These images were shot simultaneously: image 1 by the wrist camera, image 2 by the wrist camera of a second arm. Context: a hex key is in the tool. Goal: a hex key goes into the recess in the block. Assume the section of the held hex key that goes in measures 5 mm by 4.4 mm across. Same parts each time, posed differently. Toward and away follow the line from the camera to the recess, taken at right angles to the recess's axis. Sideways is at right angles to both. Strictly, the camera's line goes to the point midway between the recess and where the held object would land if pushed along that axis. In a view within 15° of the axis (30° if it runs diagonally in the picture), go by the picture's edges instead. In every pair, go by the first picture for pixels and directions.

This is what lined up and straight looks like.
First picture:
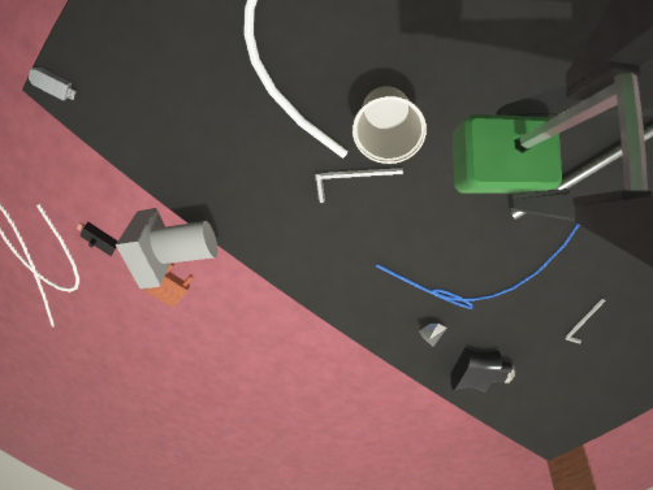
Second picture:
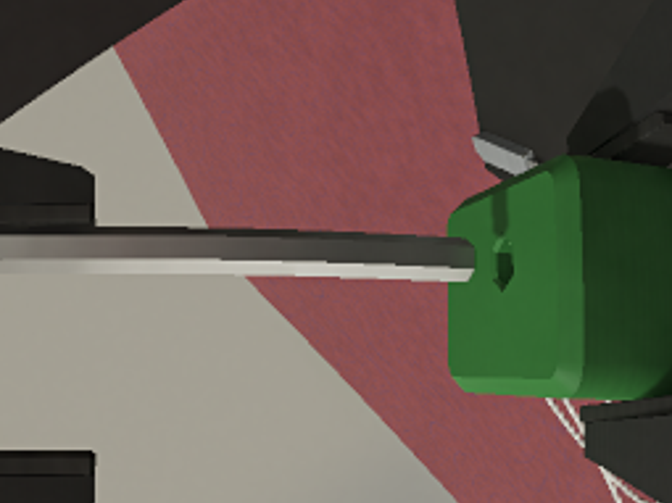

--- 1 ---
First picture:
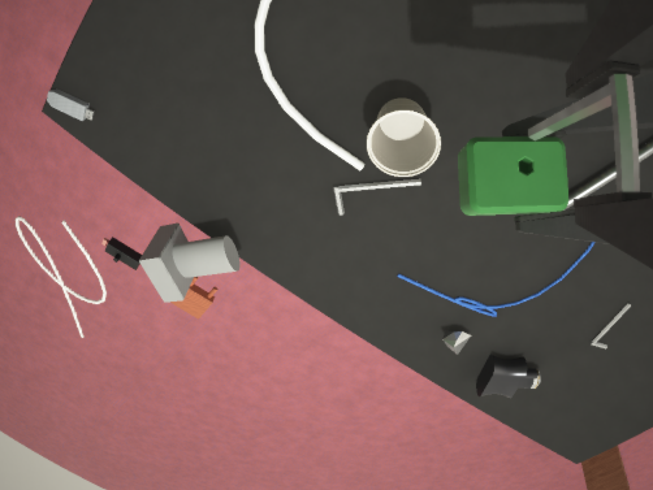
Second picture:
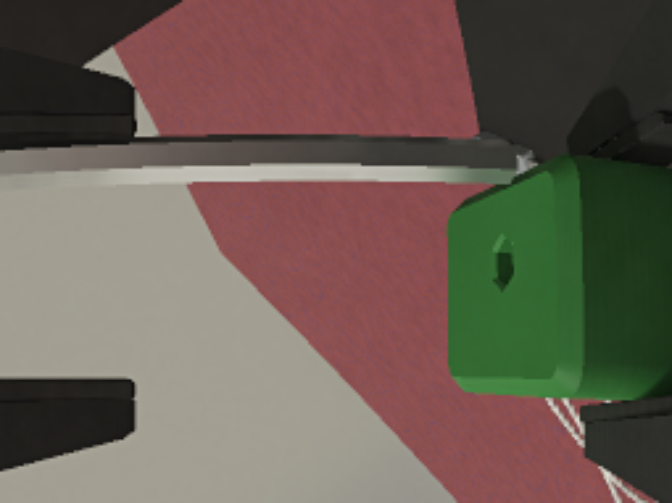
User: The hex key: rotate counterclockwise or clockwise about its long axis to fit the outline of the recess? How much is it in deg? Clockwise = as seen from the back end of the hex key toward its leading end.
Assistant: 1° counterclockwise
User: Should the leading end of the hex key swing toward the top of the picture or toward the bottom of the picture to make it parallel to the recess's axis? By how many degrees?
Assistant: 2° down
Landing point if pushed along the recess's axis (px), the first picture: (533,133)

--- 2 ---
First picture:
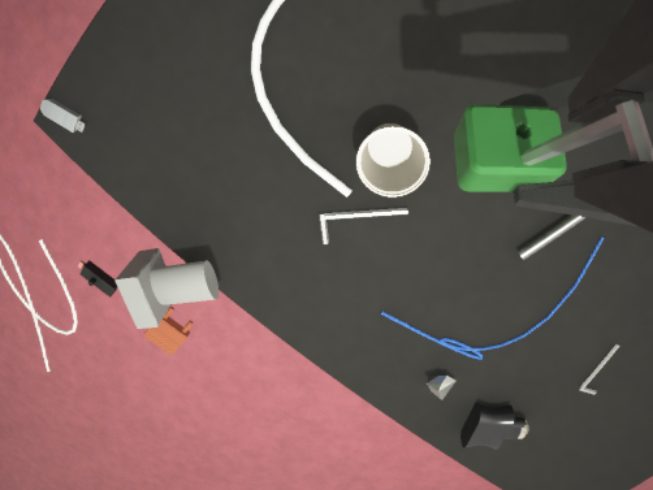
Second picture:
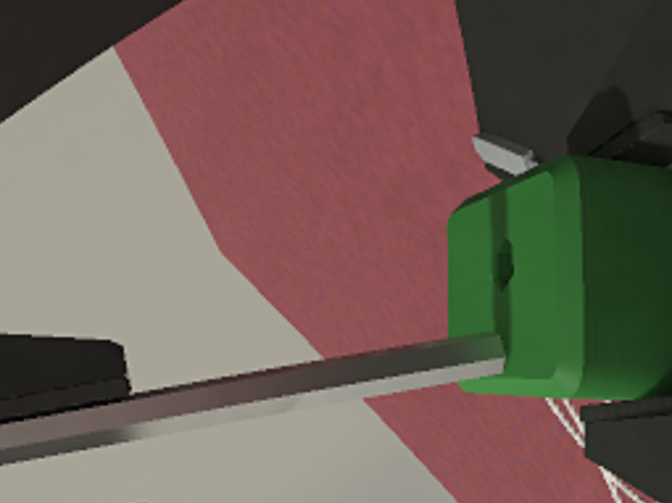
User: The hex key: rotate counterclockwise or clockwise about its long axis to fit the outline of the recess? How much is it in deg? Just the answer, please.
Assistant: 16° clockwise
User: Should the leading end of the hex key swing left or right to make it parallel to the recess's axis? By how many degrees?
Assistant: 1° right
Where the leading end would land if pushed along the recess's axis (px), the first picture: (526,158)

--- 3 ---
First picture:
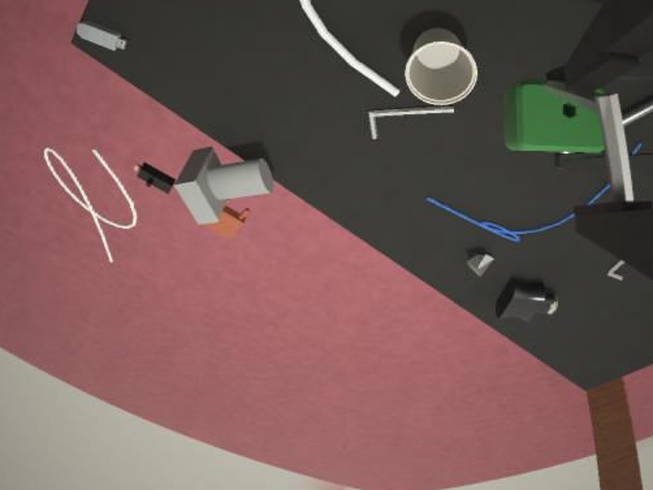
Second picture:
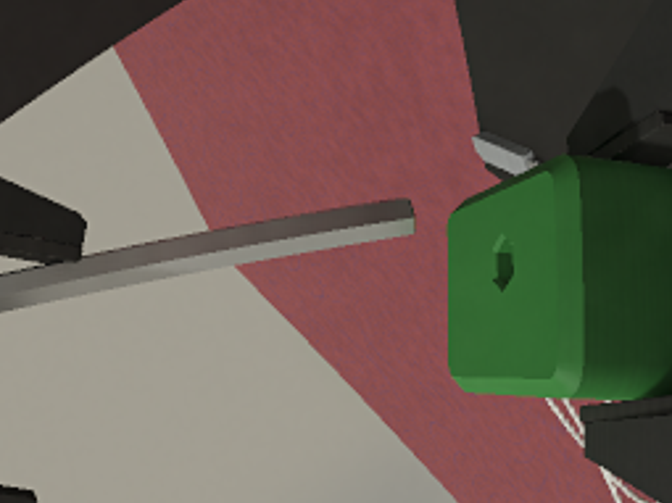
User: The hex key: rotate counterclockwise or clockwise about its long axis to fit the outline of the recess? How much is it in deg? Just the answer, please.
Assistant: 15° clockwise
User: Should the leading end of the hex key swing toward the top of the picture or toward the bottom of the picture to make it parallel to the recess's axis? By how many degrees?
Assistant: 8° down
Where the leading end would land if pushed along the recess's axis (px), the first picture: (544,90)

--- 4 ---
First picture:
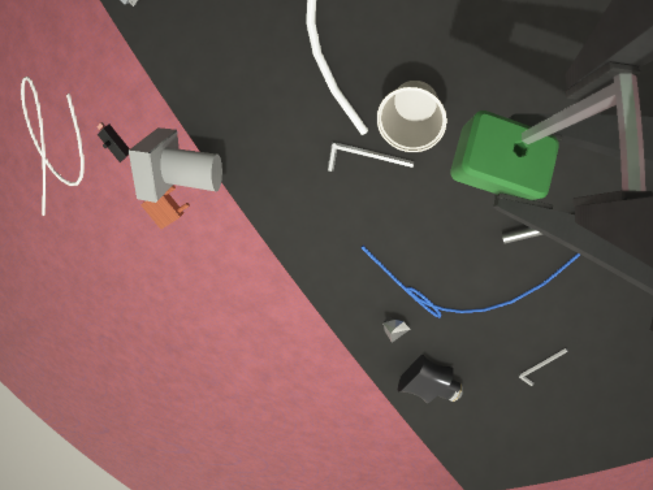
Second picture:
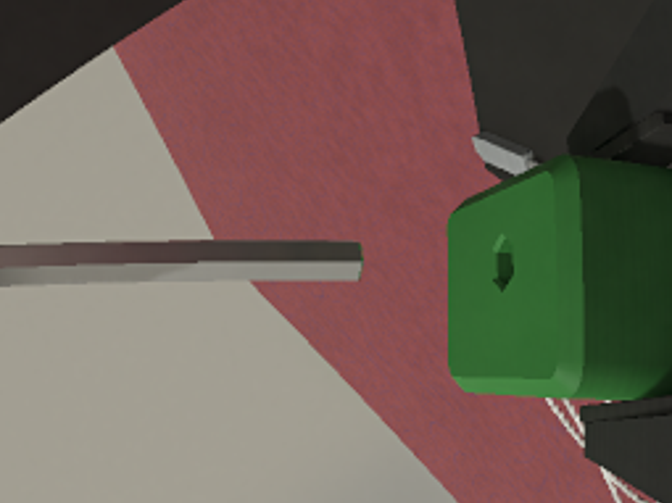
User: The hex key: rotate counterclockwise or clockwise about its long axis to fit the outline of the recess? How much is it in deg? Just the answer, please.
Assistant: 17° clockwise
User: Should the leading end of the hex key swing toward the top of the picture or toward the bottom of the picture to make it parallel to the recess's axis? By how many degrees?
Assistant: 1° down
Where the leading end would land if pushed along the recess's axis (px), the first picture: (511,145)

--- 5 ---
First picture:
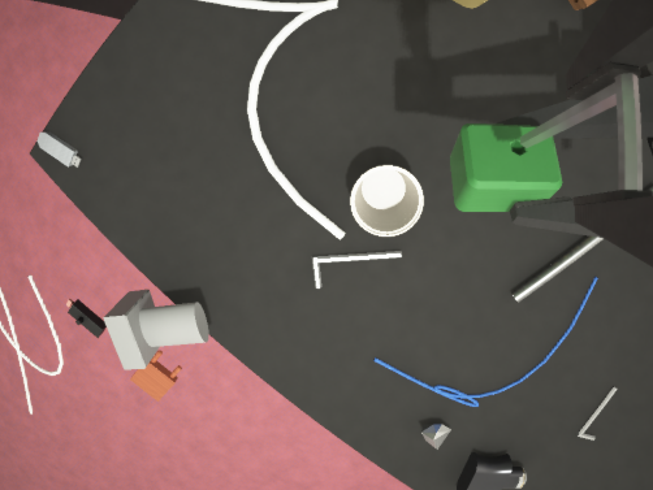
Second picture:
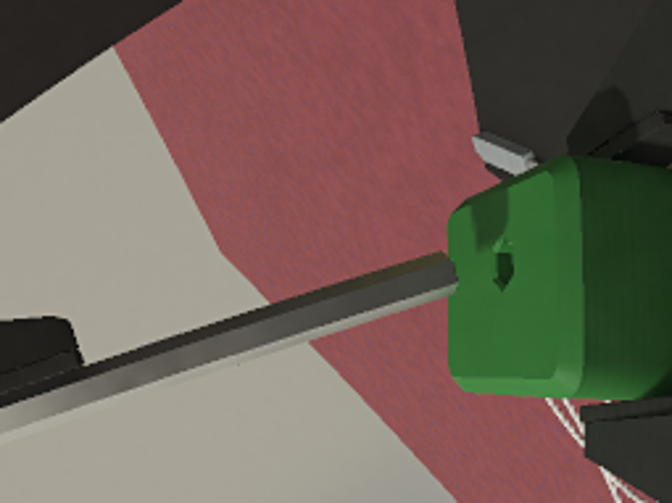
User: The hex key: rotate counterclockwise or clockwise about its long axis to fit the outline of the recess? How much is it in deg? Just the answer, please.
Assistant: 4° counterclockwise
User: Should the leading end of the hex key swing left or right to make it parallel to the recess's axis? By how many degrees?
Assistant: 11° right
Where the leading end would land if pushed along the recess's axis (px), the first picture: (520,150)
